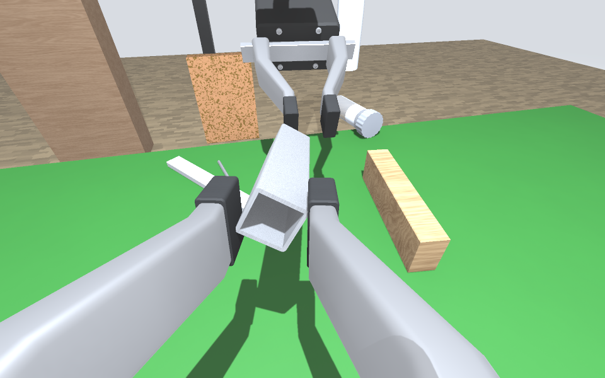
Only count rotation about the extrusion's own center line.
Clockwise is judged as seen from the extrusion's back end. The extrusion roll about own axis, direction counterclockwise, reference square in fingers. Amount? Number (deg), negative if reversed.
-28
